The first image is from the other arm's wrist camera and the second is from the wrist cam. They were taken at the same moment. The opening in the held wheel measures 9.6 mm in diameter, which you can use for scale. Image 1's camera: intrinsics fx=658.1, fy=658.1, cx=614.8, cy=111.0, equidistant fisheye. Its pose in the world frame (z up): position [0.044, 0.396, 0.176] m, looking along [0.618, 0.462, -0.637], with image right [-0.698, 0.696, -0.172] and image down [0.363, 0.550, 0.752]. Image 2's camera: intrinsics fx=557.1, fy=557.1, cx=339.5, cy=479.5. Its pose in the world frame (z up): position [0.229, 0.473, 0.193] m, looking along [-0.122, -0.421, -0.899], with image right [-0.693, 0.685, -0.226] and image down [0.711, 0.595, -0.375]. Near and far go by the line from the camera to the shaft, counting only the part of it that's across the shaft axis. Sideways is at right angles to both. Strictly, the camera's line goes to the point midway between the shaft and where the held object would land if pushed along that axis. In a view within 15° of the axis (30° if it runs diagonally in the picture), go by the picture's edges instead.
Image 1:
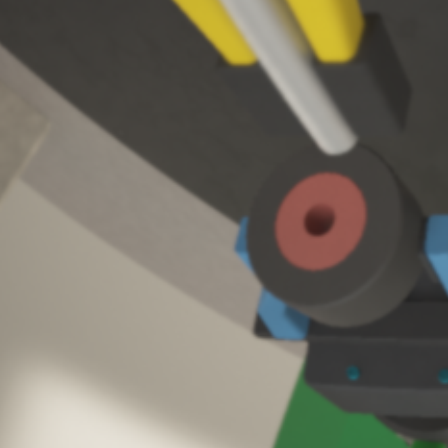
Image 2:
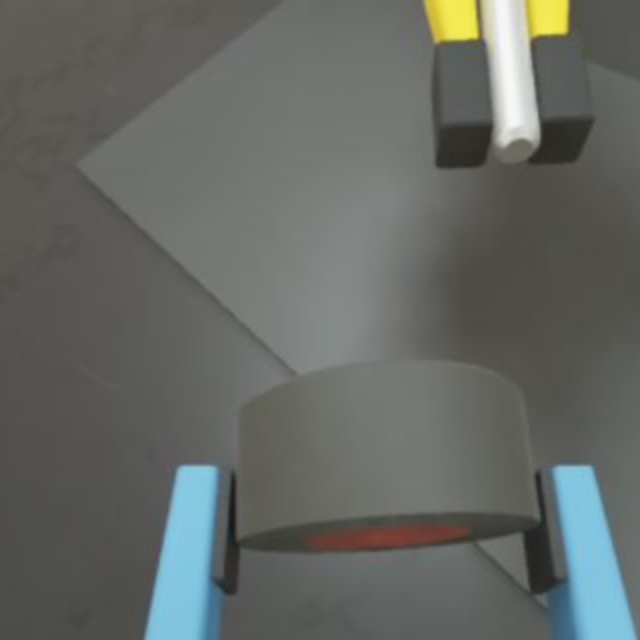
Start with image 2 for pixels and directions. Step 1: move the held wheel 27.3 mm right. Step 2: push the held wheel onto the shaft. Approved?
Not yet. Tilt the held wheel's tail end 3 degrees left and 3 degrees towards the camera, pivoting on its leading end. Then make that move, and push it straight on.
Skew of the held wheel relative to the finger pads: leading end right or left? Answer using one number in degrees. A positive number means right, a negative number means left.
-3
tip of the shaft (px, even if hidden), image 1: x=341, y=137
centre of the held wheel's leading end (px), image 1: x=319, y=219
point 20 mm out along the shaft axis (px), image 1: x=374, y=185
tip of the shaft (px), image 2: x=517, y=150
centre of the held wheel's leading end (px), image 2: x=376, y=417
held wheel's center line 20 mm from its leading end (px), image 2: x=385, y=533
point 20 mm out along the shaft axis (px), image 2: x=526, y=243
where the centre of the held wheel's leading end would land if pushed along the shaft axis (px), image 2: x=371, y=175
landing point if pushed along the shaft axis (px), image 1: x=228, y=117
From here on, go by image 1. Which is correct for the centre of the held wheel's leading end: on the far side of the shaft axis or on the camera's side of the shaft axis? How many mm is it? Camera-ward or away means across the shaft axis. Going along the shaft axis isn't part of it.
far side, 22.6 mm
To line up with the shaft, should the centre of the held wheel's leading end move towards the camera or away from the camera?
towards
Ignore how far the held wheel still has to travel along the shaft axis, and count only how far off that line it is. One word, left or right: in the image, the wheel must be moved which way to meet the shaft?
right
